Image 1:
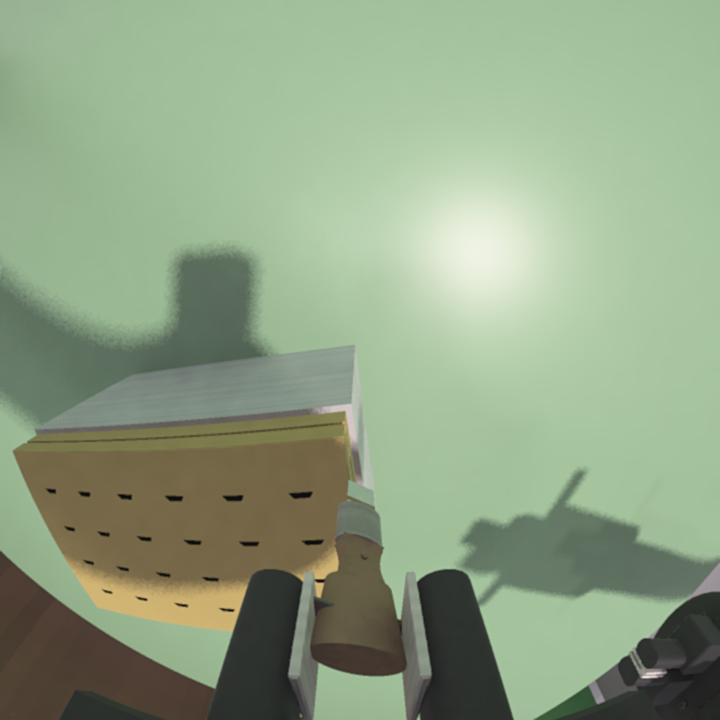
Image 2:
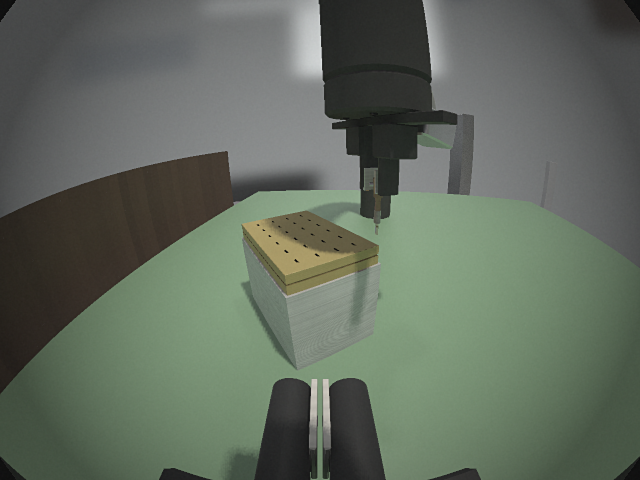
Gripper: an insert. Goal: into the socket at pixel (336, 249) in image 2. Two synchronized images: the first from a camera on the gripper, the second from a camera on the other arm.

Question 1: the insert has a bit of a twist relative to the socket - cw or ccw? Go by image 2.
cw

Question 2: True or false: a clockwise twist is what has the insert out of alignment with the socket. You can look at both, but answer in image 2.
True

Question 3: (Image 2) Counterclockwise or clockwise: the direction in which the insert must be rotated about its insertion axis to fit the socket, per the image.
counterclockwise

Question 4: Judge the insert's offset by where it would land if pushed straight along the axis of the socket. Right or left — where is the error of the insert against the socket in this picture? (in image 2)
Right

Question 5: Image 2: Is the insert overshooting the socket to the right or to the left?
right

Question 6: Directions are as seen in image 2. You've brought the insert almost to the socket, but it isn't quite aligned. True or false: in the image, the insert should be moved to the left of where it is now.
True
